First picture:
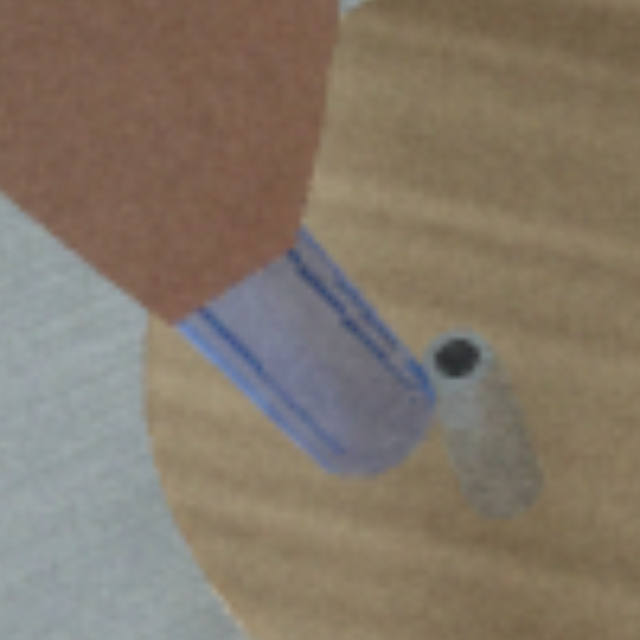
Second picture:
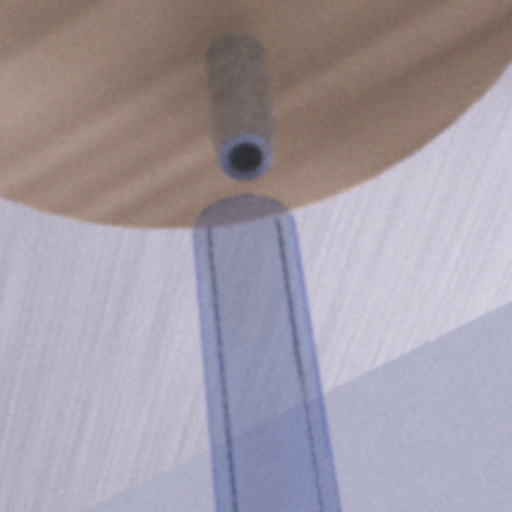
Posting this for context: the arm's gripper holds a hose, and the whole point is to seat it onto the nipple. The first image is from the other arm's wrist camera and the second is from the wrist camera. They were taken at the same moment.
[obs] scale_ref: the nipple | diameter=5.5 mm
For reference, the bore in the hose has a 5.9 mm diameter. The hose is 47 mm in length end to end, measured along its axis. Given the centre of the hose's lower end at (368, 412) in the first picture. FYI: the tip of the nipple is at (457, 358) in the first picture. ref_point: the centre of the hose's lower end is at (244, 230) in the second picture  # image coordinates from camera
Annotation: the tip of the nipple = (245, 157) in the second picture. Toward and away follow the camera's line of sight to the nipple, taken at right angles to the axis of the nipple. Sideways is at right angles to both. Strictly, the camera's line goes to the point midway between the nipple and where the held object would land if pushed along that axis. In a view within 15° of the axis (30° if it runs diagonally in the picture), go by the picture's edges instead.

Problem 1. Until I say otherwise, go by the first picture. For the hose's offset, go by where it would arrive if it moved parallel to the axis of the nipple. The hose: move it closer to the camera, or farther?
Farther
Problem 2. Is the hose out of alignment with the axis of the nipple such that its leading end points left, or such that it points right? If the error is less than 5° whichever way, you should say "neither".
Right
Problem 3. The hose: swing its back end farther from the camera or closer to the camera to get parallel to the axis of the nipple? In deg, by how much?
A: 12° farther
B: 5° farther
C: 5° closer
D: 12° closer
B
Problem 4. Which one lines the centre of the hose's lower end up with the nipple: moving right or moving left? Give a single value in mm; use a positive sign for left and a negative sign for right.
-6.0
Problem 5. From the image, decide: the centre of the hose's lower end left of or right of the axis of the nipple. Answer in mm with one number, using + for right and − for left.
-6.0
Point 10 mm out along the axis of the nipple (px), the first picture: (425, 272)
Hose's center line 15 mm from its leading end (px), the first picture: (278, 316)
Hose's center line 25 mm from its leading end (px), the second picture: (274, 484)
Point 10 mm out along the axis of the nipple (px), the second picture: (253, 228)
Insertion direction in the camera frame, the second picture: [-0.01, -0.58, 0.82]
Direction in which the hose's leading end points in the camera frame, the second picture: [-0.05, -0.71, 0.71]
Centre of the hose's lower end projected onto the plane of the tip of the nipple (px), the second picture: (243, 224)
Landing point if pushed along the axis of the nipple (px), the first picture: (371, 419)
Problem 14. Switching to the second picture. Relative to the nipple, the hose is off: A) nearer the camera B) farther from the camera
B
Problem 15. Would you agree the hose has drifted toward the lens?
No
